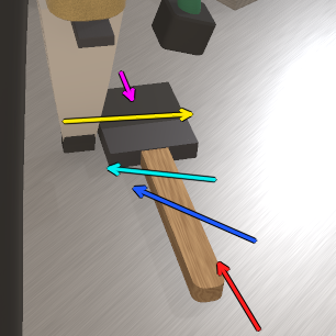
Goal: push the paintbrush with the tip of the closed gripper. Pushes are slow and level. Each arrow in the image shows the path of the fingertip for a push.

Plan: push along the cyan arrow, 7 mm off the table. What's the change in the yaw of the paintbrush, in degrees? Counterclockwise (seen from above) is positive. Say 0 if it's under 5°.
-37
